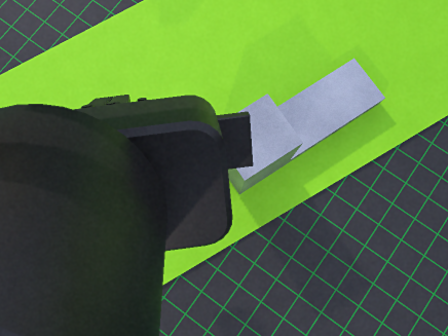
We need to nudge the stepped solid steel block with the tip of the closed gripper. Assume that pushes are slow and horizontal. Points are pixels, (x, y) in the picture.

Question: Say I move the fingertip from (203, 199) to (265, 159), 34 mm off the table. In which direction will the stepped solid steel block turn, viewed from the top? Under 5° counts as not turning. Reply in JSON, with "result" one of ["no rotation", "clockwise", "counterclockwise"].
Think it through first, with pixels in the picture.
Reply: In the picture, it goes mostly right.
The center of mass is at (273, 136). Projected to the push's height, it's at (276, 129).
The push's line passes below the center of mass.
Pushing right, below the center of mass, turns it counterclockwise.
Answer: {"result": "counterclockwise"}
